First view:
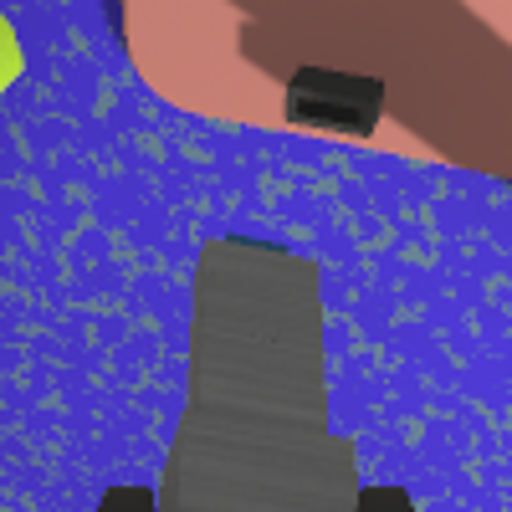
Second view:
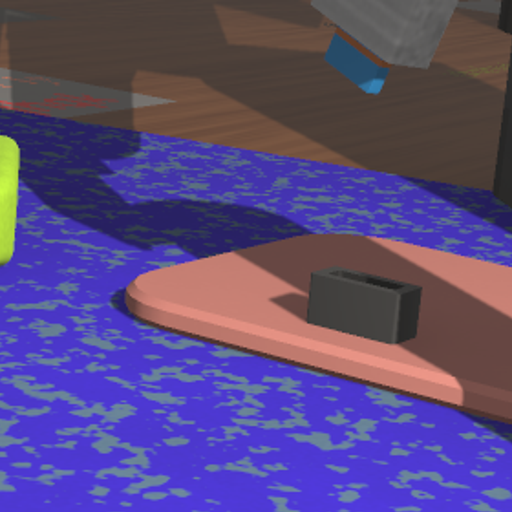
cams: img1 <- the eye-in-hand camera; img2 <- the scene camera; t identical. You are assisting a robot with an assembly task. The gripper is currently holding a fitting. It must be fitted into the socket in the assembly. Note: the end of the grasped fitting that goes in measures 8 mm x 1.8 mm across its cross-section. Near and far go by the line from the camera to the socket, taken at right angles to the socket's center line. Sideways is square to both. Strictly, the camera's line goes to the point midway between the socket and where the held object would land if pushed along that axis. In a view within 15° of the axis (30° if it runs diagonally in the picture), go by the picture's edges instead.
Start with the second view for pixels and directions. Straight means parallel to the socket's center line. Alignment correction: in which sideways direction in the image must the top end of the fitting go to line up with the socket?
Left

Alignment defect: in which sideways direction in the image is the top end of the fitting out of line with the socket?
Right

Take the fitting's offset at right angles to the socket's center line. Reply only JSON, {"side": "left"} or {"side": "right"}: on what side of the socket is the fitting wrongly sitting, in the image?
{"side": "left"}

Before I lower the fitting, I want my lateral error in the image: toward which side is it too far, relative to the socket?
The left.

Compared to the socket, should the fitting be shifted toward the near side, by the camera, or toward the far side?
Toward the far side, 3.7 mm.

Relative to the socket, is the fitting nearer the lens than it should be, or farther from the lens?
Nearer

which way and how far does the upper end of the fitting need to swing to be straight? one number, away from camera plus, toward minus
+9°

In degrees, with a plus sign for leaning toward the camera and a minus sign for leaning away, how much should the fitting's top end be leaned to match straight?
-9°

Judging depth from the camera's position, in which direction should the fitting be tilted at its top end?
Away from the camera's position
